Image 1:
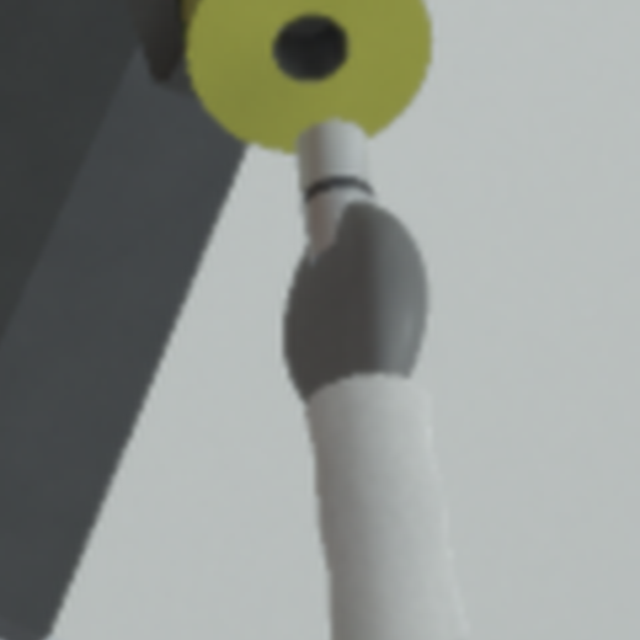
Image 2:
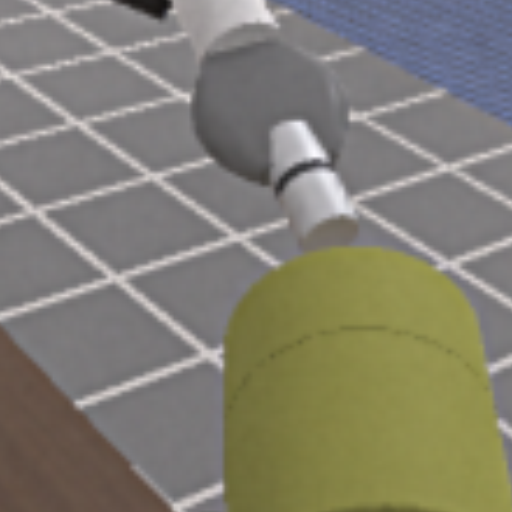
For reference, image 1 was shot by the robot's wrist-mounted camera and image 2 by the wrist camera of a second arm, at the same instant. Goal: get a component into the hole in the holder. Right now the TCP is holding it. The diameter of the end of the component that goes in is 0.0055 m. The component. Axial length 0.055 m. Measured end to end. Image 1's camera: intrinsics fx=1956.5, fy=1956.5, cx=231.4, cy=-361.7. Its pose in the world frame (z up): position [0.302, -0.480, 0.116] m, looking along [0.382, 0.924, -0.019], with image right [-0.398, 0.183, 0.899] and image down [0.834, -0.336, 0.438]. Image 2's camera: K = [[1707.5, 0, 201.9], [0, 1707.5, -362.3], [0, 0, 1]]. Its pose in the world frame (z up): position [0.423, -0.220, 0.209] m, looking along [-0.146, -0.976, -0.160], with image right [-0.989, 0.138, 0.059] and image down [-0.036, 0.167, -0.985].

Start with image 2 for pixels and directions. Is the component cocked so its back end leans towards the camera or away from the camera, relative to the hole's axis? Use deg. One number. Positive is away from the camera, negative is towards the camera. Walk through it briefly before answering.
Leading end at [330, 236]
20 mm back along its center line: [249, 67]
If it were straight, that would be at [317, 93]
The difference has a component of 43.1 px towards the camera
At about 8.81 px/mm, that's 43.1 / 8.81 = 4.9 mm
Its back end leans asin(4.9 / 20) = 14° that way, so its leading end points away from the camera
Answer: -14
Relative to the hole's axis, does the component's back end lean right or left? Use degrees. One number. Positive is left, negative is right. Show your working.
Leading end at [330, 236]
20 mm back along its center line: [249, 67]
If it were straight, that would be at [317, 93]
The difference has a component of 64.2 px left
At about 10.48 px/mm, that's 64.2 / 10.48 = 6.1 mm
Its back end leans asin(6.1 / 20) = 18° that way, so its leading end points right
Answer: +18
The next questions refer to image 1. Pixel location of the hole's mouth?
[310, 48]
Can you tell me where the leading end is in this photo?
[330, 141]
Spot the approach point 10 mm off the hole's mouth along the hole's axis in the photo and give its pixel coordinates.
[323, 113]
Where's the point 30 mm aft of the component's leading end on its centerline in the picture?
[383, 530]
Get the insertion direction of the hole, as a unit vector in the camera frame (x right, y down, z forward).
[-0.06, -0.31, 0.95]
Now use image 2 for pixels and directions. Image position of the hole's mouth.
[351, 349]
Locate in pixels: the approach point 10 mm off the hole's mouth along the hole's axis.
[342, 260]
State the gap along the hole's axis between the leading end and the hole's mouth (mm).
12.0 mm
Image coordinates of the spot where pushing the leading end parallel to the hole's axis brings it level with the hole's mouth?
[341, 340]
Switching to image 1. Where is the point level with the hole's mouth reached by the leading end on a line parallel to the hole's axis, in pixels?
[314, 61]
